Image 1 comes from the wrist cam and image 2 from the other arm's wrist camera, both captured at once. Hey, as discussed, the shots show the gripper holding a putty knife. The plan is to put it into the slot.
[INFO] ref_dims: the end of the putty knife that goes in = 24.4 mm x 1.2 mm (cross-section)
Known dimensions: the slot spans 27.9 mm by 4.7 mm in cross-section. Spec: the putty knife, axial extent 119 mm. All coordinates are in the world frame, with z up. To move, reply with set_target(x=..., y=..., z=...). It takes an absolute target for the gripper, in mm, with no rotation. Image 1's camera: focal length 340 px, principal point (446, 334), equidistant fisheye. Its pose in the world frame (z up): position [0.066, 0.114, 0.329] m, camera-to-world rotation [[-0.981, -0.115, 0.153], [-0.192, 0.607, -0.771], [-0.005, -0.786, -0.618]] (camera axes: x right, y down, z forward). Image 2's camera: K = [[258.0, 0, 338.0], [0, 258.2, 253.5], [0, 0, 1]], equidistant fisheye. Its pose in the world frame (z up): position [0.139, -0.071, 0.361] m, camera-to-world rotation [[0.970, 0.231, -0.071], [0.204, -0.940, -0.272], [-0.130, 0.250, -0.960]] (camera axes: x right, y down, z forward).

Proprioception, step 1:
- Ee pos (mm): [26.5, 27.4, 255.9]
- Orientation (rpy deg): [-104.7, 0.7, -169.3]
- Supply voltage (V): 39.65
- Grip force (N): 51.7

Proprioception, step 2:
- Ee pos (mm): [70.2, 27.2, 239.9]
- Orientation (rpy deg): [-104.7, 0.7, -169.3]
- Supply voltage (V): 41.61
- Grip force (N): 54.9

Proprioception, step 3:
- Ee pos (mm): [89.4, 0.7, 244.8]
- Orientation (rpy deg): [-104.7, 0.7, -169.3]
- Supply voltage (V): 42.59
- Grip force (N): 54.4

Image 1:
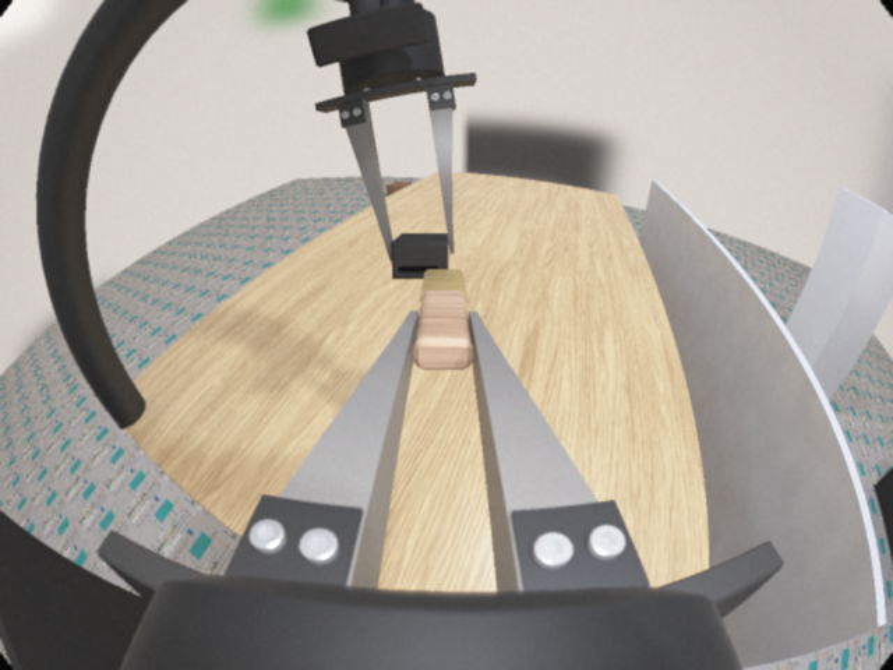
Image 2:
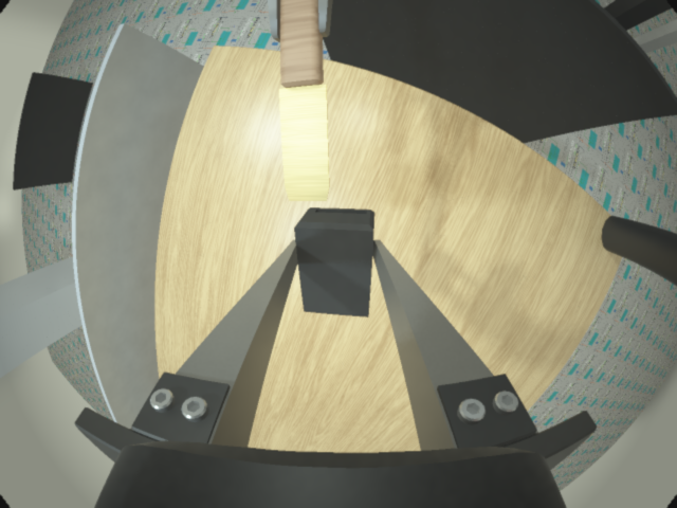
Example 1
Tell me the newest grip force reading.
54.4 N
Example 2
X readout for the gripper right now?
89.4
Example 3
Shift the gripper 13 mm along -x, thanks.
set_target(x=76.4, y=0.7, z=244.8)
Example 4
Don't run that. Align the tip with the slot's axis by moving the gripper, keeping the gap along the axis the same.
set_target(x=107.0, y=4.3, z=243.9)
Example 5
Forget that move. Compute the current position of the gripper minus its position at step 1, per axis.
[62.9, -26.7, -11.1]
